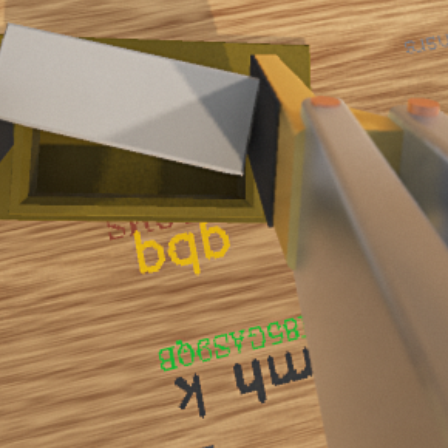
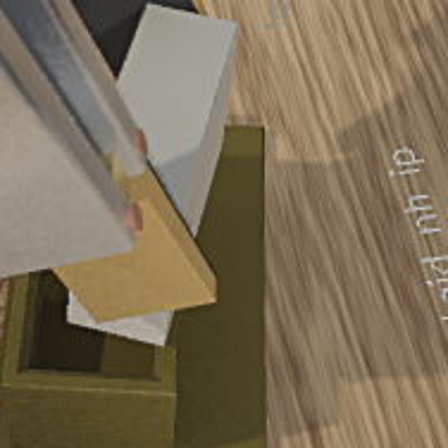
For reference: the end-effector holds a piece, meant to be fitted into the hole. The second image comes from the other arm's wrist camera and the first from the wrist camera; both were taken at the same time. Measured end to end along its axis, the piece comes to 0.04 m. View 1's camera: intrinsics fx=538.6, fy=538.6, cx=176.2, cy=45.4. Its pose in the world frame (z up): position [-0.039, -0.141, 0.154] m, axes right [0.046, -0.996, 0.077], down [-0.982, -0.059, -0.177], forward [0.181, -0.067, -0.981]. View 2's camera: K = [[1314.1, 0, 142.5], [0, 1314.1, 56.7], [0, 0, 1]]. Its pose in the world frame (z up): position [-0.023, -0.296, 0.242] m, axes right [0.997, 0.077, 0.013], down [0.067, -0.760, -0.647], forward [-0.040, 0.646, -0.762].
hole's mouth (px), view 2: [101, 240]
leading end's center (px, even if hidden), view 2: [149, 230]
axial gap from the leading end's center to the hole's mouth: 3 mm
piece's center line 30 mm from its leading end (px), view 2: [158, 138]
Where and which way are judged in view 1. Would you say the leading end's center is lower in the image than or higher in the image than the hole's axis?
higher
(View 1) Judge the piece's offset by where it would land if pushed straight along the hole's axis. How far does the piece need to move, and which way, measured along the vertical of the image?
10 mm toward the bottom
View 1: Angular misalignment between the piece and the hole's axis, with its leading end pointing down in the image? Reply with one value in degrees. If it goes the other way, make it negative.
2.3
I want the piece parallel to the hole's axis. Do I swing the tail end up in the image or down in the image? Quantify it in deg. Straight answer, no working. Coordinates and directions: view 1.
down, 2.3°
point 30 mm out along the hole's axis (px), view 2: [99, 158]
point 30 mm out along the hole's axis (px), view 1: [141, 153]
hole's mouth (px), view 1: [139, 151]
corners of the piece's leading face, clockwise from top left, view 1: [51, 60], [237, 102], [224, 170], [33, 125]
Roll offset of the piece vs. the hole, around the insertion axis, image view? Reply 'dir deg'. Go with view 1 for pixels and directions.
cw 11.7
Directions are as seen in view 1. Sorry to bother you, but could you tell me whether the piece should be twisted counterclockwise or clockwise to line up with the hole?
Counterclockwise
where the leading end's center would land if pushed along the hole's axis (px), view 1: [136, 114]
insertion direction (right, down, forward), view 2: [-0.01, 0.65, 0.76]
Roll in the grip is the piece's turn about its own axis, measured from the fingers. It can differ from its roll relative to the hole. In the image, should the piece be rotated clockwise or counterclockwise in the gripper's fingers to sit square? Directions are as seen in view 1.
counterclockwise
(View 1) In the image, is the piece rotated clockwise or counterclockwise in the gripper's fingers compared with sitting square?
clockwise
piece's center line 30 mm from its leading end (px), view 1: [125, 101]
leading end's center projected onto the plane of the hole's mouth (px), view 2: [149, 236]
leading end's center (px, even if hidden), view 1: [136, 114]
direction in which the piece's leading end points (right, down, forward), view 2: [-0.06, 0.70, 0.71]
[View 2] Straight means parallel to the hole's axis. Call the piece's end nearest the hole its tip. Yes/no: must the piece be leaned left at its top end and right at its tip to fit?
yes
